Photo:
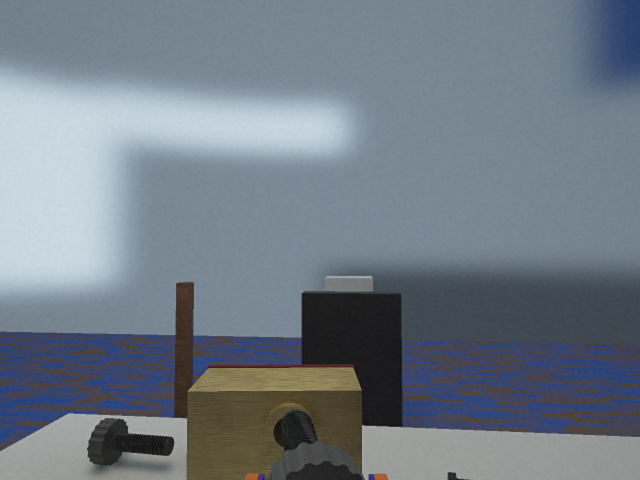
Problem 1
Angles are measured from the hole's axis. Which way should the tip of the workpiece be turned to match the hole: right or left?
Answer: Right
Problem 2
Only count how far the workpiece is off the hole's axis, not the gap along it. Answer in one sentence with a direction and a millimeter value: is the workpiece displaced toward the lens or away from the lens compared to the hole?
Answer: It is displaced 13.2 mm toward the lens.
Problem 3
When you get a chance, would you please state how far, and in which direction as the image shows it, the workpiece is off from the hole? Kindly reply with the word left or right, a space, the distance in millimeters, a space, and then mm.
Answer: right 3.4 mm
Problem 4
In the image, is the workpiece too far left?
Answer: No
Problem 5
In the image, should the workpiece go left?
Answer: Yes
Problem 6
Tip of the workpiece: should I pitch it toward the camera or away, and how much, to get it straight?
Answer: Away, 2°
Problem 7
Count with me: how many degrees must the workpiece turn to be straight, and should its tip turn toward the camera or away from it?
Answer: 2 degrees, away from the camera.
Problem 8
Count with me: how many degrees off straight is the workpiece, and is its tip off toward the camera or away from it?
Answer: 2 degrees, toward the camera.
